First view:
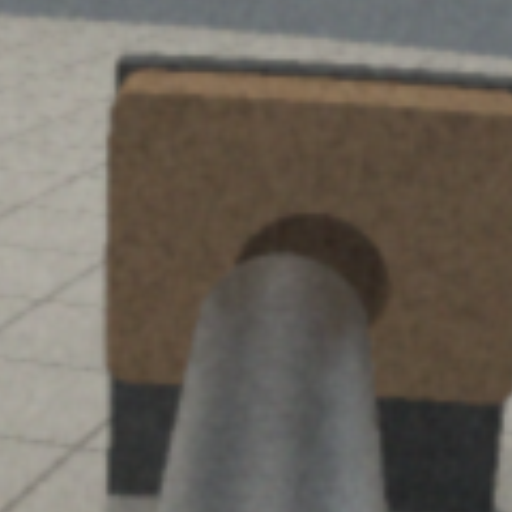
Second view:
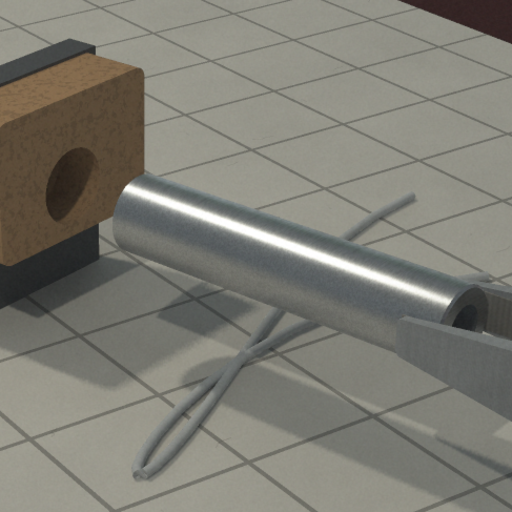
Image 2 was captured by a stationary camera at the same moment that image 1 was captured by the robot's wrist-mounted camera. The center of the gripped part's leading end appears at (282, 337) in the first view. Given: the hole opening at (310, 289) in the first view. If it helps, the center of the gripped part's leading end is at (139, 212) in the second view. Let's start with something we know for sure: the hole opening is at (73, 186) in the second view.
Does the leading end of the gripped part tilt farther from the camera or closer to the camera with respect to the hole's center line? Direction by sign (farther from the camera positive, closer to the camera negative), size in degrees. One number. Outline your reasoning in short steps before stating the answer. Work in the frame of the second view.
If it were straight, the gripped part would be seen about 53° from end-on
It's seen about 53° from end-on
Its tail end leans 53 - 53 = 0°
=> 0
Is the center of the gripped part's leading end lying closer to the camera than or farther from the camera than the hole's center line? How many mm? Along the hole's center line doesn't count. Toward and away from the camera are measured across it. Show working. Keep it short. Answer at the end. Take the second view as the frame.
The second view: leading end at (139, 212), hole at (73, 186)
The first view: leading end at (282, 337), hole at (310, 289)
Let g be the gap along the axis, d the offset away from the second view's camera, and s the offset downward in the second view
s ≈ 1.1 mm
In the second view it looks 25.1 mm out along the axis: 0.78 g + 0.63 d = 25.1
In the first view it looks -4.6 mm across the axis (right is positive): 0.82 d - 0.57 s = -4.6
Solving: g = 36.1 mm, d = -4.8 mm
=> 4.8 mm closer
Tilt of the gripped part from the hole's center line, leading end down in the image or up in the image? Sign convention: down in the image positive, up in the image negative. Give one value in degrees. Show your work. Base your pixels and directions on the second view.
Leading end at (139, 212)
50 mm back along its center line: (251, 253)
If it were straight, that would be at (251, 253)
The difference has a component of 0.2 px down in the image
At about 3.01 px/mm, that's 0.2 / 3.01 = 0.1 mm
Its tail end leans asin(0.1 / 50) = 0° that way
=> 0
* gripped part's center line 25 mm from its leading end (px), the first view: (279, 385)
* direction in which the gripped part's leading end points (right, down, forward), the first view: [0.09, -0.48, 0.87]
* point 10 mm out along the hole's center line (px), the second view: (93, 193)
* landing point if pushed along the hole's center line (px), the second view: (64, 186)
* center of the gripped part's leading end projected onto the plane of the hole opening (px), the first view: (285, 279)
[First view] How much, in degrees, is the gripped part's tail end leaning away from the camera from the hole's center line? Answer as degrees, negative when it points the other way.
0
